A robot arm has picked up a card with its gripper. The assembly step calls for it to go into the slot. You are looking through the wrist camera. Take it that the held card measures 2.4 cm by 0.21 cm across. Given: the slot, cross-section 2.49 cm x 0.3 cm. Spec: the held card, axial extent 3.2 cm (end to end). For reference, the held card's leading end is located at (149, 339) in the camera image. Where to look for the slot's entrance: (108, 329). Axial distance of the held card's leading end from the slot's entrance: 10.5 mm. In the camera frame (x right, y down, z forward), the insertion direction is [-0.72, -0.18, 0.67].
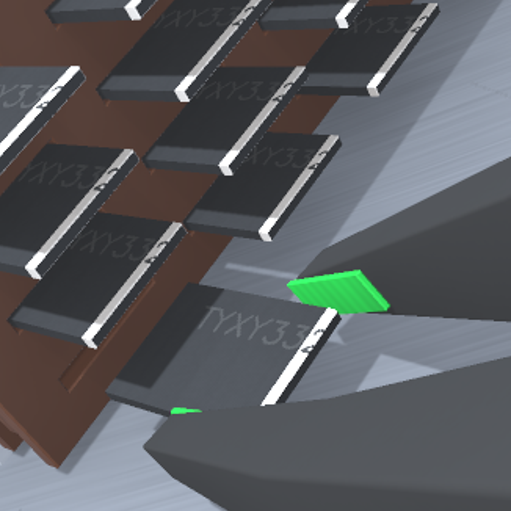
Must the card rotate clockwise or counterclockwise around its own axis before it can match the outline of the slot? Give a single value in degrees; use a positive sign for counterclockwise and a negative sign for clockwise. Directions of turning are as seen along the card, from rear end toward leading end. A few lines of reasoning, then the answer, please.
Across its leading end, its midline runs from (107, 395) to (190, 286)
Matched to the slot, that would run from (107, 395) to (190, 286)
So it's rolled about 0°
Answer: 0
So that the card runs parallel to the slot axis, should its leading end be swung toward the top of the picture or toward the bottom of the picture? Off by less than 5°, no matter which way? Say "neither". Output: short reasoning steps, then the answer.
Leading end at (149, 339)
30 mm back along its center line: (288, 373)
If it were straight, that would be at (288, 373)
The difference has a component of 0.2 px toward the top of the picture
At about 6.88 px/mm, that's 0.2 / 6.88 = 0.0 mm
Its rear end leans asin(0.0 / 30) = 0° that way
Answer: neither
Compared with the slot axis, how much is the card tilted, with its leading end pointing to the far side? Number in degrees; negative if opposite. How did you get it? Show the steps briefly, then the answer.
If it were straight, the card would be seen about 43° from end-on
It's seen about 43° from end-on
Its rear end leans 43 - 43 = 0°
Answer: 0
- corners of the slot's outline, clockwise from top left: (145, 270), (153, 282), (69, 390), (59, 379)
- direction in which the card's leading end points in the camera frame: [-0.72, -0.18, 0.67]
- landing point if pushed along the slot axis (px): (108, 329)
